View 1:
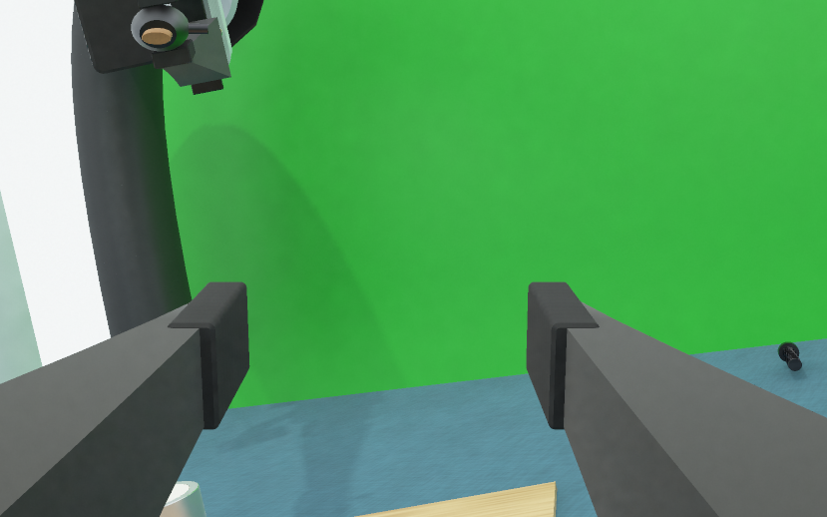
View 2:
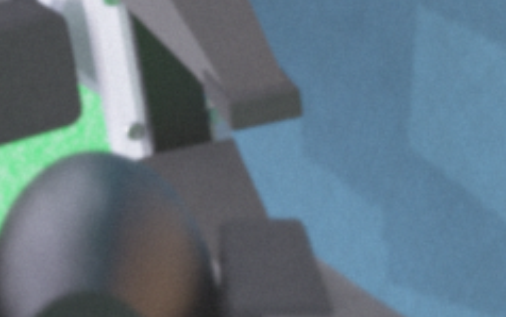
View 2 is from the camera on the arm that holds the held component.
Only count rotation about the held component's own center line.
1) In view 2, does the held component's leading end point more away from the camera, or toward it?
Away
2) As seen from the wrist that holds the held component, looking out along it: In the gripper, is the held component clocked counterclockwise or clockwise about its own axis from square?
Counterclockwise
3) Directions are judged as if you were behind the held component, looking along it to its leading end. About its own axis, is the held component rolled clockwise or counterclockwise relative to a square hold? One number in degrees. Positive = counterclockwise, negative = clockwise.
11
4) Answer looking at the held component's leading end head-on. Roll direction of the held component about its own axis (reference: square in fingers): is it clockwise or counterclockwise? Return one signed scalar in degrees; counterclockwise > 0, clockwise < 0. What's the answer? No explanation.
-11
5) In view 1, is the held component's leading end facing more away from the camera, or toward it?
Toward
